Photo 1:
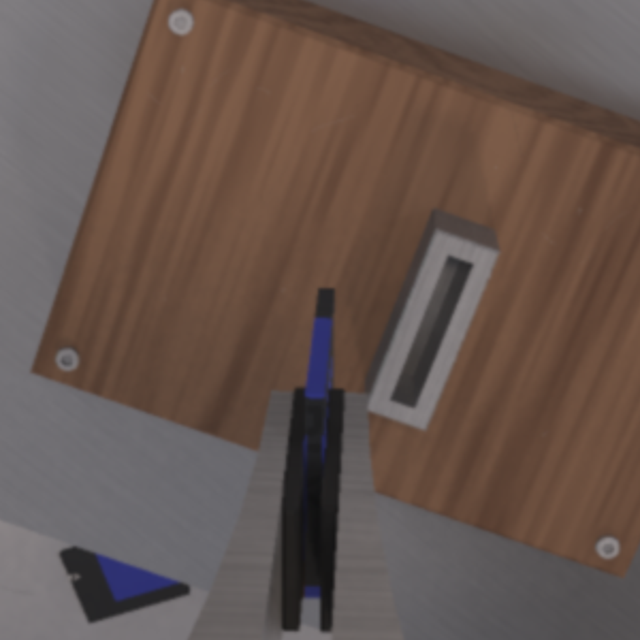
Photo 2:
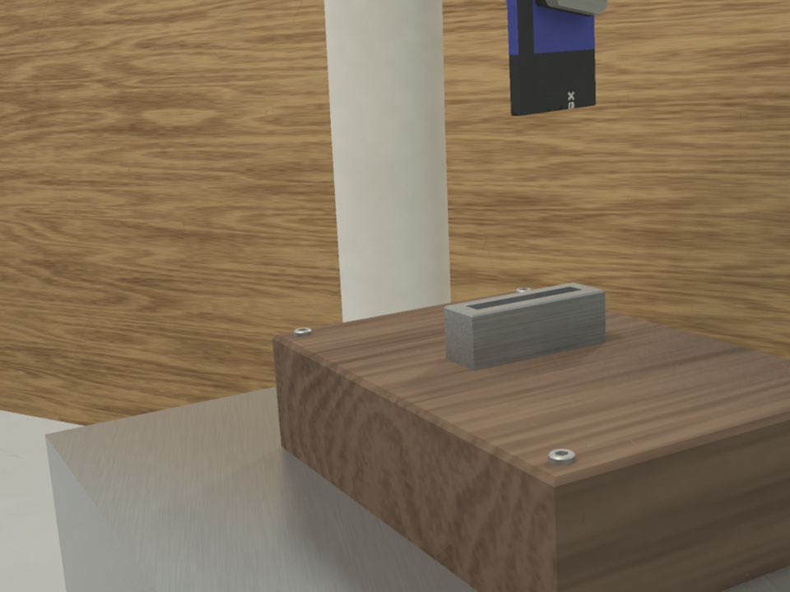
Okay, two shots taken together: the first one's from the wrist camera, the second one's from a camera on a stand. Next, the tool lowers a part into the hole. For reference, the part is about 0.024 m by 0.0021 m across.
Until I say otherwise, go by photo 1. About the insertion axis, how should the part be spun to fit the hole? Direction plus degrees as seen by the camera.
CW 19°
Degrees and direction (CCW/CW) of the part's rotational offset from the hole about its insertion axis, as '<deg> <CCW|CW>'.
19 CCW
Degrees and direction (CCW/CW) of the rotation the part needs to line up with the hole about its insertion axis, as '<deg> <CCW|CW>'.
19 CW
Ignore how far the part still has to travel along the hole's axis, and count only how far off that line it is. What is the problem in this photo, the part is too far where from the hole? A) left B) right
A
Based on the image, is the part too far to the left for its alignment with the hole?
Yes
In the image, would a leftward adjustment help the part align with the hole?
No
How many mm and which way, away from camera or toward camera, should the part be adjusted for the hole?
10 mm away from the camera.
